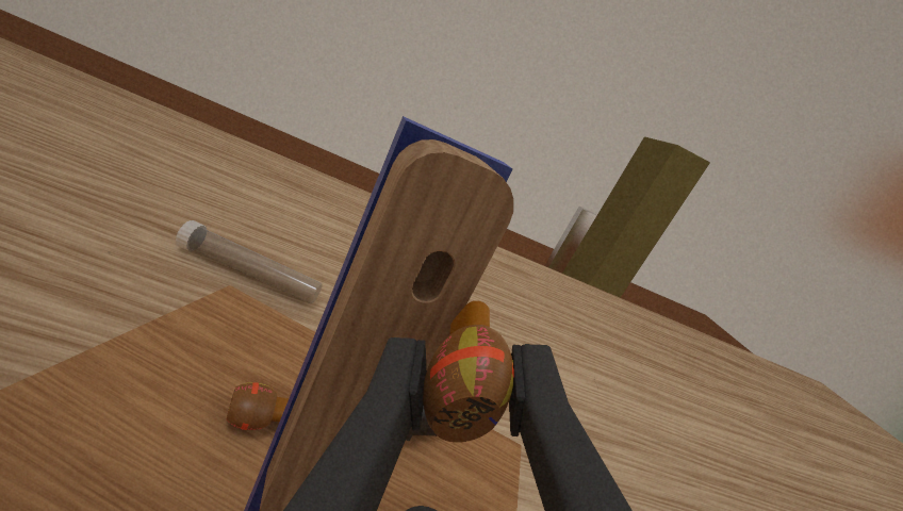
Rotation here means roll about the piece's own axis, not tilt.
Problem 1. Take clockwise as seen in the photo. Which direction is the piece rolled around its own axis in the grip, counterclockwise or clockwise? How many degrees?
clockwise, 30°
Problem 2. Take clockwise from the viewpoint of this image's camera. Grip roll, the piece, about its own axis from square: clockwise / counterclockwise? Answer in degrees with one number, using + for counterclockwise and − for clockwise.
-30
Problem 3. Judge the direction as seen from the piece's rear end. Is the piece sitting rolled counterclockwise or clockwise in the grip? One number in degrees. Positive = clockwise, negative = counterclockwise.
30
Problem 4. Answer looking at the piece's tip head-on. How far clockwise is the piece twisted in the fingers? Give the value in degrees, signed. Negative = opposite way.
-30
